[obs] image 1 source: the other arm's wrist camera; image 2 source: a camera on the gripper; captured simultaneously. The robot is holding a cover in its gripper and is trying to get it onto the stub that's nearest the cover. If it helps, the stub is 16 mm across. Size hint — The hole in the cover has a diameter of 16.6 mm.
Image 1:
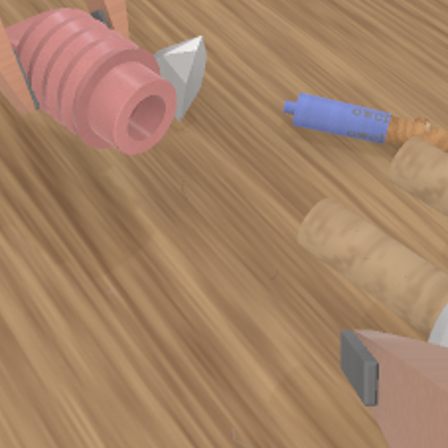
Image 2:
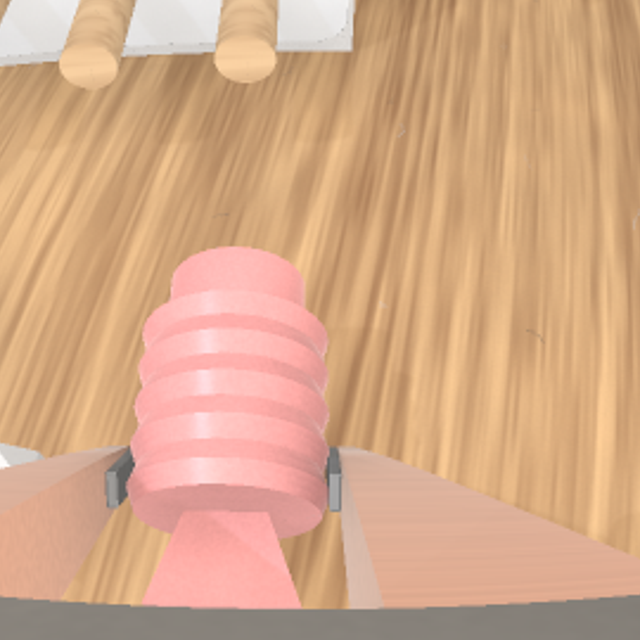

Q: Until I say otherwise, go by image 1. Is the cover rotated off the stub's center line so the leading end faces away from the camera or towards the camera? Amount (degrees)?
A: 0°
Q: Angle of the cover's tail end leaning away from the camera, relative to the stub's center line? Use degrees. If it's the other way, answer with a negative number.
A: 0
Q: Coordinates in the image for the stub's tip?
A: x=316, y=222
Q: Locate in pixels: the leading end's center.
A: x=146, y=118
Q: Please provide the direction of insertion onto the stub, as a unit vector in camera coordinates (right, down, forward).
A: [0.69, 0.52, -0.50]
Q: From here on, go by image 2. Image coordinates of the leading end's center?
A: x=238, y=286
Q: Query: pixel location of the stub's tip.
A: x=245, y=59
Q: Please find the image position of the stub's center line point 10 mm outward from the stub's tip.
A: x=242, y=84
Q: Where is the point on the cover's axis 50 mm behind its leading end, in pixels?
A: x=226, y=521
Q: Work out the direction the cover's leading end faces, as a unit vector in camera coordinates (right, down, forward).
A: [0.00, -0.87, 0.49]
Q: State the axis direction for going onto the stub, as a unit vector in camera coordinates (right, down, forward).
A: [0.00, -0.87, 0.49]
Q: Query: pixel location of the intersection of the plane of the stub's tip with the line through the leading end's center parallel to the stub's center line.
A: x=253, y=66
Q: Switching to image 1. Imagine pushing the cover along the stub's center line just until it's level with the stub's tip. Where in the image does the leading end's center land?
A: x=310, y=231
